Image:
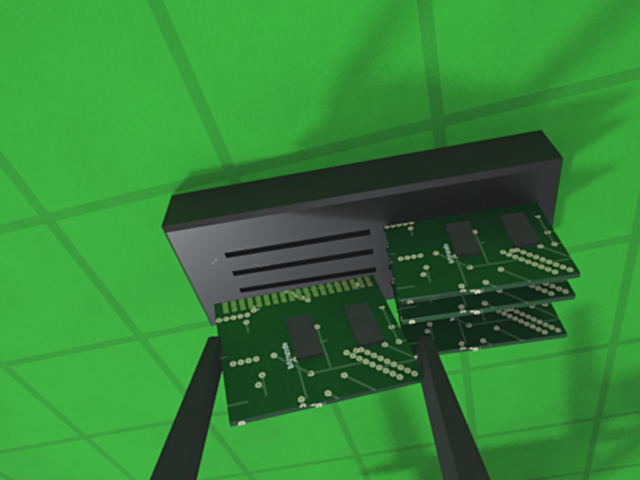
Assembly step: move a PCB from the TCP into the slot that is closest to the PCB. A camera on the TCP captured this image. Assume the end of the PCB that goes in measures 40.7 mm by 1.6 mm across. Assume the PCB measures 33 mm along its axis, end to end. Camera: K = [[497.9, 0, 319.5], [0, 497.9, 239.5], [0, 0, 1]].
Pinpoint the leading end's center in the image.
(295,290)
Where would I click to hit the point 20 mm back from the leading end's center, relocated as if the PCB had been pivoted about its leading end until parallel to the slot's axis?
(295,356)
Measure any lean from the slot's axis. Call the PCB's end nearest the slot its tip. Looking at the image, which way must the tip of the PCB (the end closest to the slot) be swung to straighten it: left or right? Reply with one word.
right
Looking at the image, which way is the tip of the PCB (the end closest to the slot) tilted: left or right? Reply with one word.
left
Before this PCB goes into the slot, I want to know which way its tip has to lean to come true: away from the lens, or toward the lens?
Toward the lens
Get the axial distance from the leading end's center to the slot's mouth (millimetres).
18
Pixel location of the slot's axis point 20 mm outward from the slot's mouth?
(296,296)
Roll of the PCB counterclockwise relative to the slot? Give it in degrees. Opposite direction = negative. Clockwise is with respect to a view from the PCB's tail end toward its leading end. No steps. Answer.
-11
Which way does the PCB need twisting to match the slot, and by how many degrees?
Counterclockwise, 11°
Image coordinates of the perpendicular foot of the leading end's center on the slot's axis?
(296,290)
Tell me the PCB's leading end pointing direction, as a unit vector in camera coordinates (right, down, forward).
[-0.25, -0.60, 0.76]
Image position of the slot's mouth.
(296,243)
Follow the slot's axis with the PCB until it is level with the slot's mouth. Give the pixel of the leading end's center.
(295,244)
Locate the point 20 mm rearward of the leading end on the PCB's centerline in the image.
(315,352)
